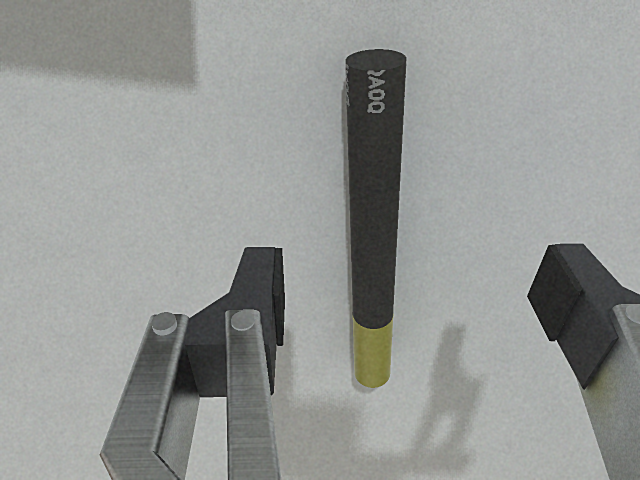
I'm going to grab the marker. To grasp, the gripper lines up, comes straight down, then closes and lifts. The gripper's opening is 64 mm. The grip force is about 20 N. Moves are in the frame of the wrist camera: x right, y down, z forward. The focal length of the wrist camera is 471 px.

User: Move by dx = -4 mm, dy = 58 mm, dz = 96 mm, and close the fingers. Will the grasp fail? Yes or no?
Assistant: Yes

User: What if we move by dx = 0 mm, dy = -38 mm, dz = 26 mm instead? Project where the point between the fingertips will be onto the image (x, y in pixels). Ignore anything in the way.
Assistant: [394, 143]

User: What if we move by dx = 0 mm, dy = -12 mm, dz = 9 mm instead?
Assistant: [404, 224]

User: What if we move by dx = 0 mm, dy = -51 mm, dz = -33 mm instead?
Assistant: [446, 4]

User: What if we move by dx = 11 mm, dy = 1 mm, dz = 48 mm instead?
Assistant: [415, 265]

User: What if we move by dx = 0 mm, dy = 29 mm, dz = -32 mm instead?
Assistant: [445, 442]

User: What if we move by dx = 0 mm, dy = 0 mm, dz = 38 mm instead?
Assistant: [388, 264]
